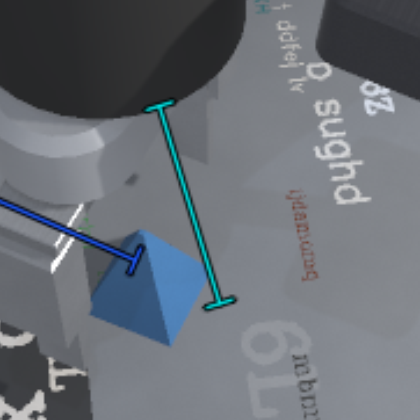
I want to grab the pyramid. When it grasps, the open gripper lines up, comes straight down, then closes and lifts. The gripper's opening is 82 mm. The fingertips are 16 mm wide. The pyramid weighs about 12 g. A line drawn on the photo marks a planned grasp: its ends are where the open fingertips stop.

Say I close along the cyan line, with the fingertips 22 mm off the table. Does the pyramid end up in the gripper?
No.
